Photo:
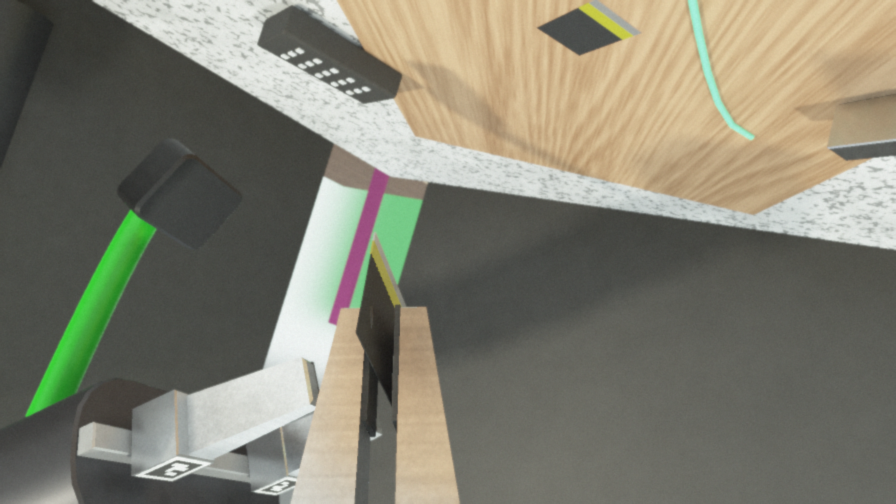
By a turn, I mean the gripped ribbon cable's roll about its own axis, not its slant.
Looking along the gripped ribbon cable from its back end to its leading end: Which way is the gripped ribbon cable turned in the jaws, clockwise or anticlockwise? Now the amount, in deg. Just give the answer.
15 degrees anticlockwise
